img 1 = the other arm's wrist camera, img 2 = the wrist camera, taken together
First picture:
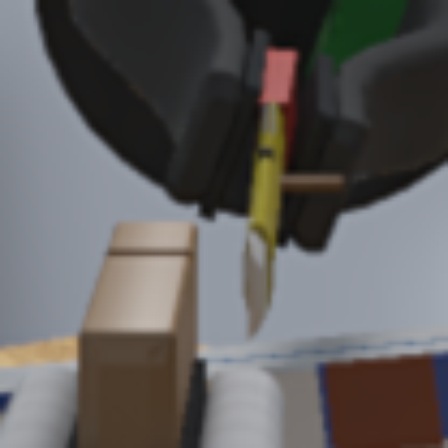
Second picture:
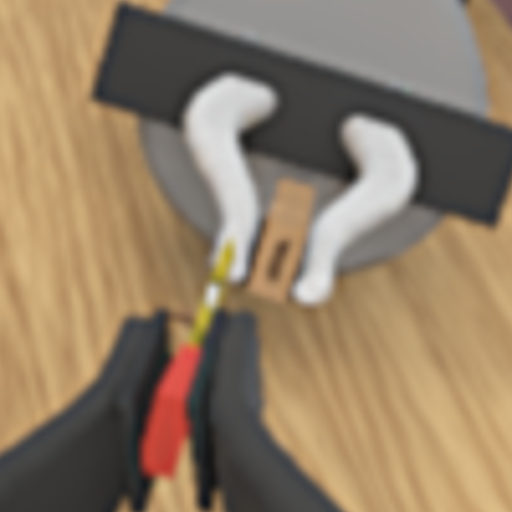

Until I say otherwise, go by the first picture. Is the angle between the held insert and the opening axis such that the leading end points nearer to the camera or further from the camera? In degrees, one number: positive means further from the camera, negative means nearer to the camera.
1
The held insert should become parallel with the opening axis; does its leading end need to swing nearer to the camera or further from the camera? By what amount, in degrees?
1° nearer
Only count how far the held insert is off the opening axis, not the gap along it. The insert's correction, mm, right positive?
-6.9 mm
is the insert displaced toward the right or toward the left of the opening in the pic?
toward the right
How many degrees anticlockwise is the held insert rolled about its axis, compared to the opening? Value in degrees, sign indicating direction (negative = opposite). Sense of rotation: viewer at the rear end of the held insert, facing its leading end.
1
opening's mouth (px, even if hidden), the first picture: x=156, y=302
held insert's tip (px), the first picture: x=255, y=297
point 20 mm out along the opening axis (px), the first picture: x=175, y=221
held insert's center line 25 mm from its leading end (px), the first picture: x=265, y=198
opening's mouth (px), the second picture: x=277, y=261
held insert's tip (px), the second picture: x=229, y=250
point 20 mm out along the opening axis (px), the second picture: x=266, y=310
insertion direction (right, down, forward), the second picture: [-0.08, -0.28, 0.96]
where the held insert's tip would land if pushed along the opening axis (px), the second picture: x=230, y=247
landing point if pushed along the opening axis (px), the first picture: x=255, y=304
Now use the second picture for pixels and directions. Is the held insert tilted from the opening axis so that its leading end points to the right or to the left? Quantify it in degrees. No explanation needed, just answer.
0°
